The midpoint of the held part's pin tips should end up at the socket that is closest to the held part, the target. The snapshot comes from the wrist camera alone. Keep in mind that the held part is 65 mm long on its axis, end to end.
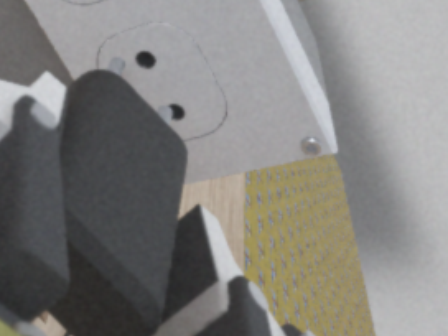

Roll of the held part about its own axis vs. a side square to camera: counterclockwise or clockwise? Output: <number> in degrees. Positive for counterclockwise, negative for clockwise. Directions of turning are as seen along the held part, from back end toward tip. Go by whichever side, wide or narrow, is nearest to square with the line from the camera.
-27

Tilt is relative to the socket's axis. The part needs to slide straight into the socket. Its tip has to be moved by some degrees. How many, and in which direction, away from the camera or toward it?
6 degrees, toward the camera.

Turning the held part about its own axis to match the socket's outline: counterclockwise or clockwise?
Clockwise

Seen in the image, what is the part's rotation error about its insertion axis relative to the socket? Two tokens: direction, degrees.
anticlockwise 17

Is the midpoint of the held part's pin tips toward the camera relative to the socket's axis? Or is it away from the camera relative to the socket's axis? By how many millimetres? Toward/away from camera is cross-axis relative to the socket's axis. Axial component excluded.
Toward, 2.0 mm
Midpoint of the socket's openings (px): (160, 86)
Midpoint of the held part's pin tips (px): (141, 87)
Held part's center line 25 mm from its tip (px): (121, 138)
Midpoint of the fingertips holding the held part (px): (94, 185)
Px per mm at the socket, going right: 3.5
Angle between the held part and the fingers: 14°
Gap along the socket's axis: 6.1 mm
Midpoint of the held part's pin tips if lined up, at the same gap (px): (156, 98)
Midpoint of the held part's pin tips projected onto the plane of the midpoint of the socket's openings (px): (146, 75)
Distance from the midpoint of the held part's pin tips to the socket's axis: 5.4 mm
